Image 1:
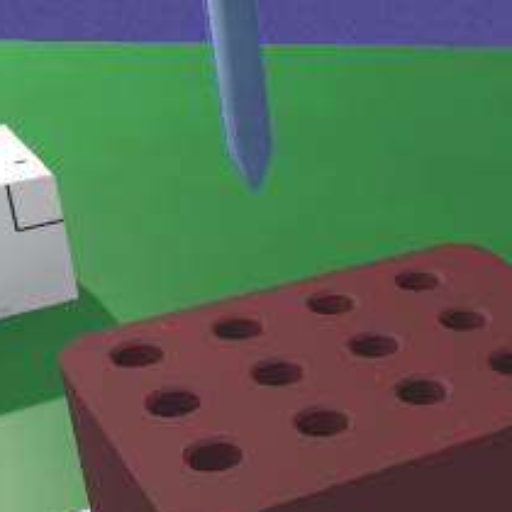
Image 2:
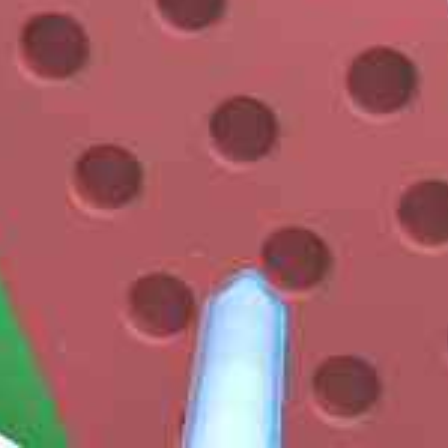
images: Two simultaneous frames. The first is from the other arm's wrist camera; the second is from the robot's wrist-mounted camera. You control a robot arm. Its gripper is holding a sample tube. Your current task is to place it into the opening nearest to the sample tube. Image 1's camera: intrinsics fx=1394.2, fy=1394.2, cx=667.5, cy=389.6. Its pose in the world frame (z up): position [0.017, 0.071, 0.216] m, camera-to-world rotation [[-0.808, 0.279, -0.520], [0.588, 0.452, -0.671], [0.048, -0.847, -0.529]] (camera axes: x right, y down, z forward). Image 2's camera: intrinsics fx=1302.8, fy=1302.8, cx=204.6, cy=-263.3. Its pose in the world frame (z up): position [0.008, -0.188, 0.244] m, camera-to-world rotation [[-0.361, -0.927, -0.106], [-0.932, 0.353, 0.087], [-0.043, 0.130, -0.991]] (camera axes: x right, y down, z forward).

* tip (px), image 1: (255, 188)
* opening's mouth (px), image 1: (279, 370)
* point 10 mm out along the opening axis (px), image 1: (273, 325)
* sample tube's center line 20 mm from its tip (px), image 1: (241, 83)
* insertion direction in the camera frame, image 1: [-0.05, 0.85, 0.53]
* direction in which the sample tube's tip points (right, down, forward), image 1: [-0.05, 0.82, 0.57]
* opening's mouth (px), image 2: (241, 134)
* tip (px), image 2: (248, 278)
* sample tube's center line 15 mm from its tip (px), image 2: (239, 359)
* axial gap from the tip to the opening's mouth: 37.8 mm
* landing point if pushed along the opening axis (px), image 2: (250, 130)
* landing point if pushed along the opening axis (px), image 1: (276, 367)
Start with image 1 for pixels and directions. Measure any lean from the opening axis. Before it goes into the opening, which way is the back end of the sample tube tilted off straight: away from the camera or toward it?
The back end is tilted 2.6° toward the camera.
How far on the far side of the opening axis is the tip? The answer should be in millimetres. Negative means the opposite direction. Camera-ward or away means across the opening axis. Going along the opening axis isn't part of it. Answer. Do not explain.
1.3
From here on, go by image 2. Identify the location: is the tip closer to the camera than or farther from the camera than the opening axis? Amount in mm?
0.5 mm closer
